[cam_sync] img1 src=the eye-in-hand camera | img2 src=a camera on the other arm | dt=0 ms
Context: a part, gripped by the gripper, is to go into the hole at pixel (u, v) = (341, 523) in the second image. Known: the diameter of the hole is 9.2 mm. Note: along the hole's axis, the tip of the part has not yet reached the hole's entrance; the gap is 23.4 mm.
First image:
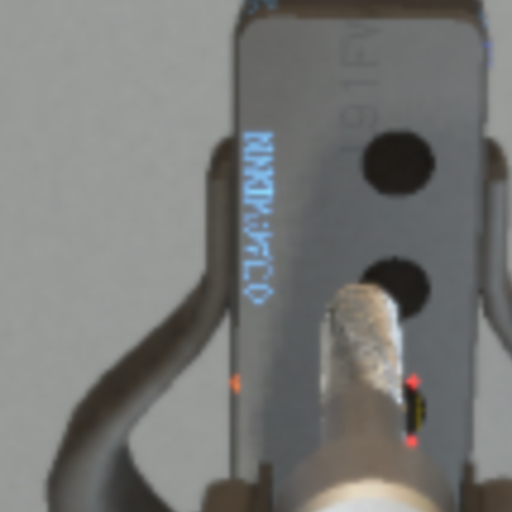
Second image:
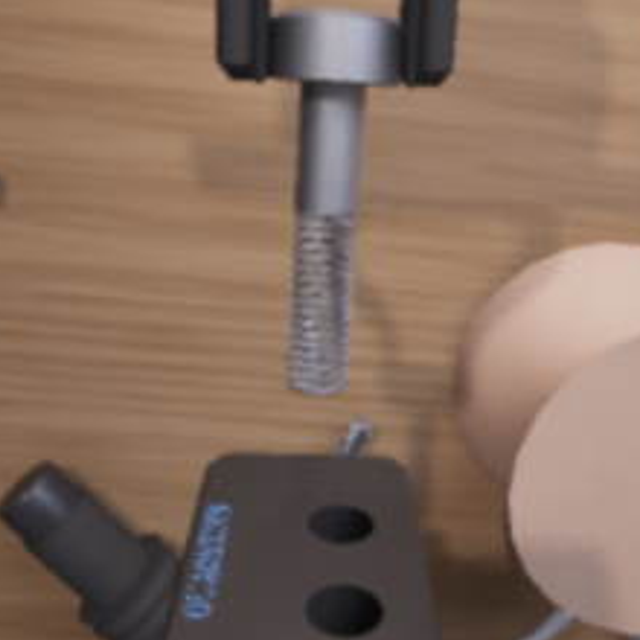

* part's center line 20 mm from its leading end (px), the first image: (362, 416)
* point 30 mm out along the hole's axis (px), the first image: (401, 298)
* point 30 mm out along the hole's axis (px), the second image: (350, 317)
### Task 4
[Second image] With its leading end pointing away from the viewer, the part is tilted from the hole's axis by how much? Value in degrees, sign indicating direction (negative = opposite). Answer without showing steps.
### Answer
-6
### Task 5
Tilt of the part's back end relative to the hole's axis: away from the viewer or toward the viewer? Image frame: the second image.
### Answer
away
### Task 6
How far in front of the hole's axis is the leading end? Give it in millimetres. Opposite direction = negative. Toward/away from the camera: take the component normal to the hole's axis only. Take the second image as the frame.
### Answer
6.4
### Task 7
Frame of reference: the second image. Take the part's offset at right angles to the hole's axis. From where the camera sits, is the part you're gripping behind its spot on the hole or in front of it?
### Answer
In front
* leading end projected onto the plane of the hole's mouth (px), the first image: (363, 209)
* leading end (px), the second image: (316, 385)
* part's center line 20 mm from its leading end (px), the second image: (325, 222)
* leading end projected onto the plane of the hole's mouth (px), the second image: (310, 551)
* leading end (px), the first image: (360, 316)
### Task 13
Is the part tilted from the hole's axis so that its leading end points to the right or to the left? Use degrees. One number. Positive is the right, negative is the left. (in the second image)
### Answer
-1
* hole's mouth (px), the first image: (398, 163)
